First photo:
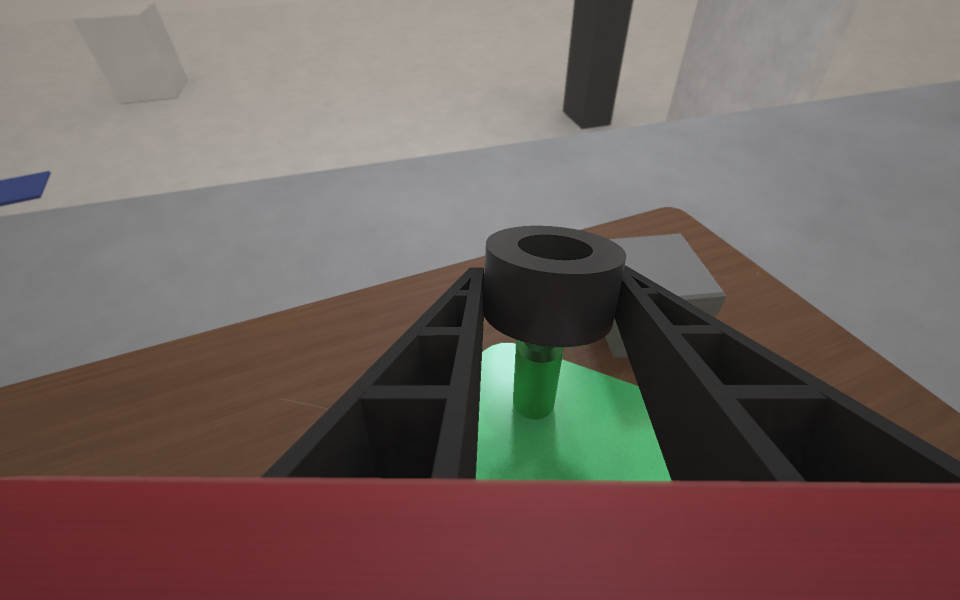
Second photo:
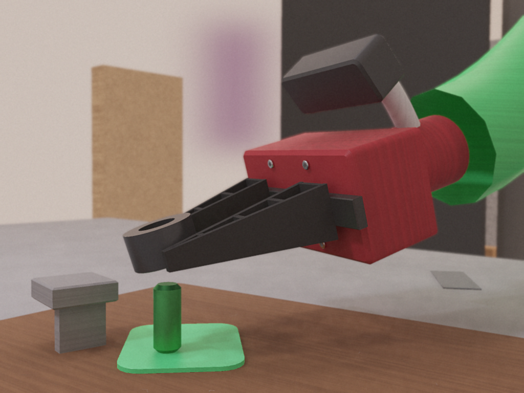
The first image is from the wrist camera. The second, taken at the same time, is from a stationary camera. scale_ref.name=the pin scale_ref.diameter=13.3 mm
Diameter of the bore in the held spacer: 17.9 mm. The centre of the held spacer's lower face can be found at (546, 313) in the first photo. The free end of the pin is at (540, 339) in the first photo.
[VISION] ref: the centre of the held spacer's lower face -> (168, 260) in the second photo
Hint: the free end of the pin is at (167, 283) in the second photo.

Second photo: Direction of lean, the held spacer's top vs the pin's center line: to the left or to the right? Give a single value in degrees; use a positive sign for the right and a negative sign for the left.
-17.5
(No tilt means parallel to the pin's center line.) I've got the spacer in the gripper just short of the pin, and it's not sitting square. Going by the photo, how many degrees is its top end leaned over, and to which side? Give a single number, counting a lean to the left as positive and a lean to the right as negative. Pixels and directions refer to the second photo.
17.5°
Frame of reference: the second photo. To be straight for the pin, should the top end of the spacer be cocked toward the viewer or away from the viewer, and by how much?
Away from the viewer, 3.5°
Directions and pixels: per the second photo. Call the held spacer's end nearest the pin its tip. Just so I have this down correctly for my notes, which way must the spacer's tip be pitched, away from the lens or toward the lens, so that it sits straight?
Toward
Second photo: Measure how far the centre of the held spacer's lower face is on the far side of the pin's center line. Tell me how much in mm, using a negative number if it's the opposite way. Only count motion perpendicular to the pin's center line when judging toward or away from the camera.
1.0
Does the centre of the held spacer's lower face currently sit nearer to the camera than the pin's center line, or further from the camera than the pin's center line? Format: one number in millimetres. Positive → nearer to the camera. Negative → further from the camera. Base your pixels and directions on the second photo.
-1.0
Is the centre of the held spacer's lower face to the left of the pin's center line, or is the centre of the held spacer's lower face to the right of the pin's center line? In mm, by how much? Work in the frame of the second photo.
0.5 mm right
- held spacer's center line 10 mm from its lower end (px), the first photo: (551, 277)
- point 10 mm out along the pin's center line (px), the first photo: (543, 313)
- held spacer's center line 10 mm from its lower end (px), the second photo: (161, 240)
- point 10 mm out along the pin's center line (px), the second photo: (167, 262)
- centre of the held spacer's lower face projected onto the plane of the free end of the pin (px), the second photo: (168, 283)
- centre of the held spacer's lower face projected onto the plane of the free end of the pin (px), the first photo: (543, 341)
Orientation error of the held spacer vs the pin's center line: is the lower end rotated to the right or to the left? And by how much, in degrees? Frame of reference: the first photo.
0.5° left
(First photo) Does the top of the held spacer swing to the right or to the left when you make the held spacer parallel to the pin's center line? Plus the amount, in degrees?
0.5° left
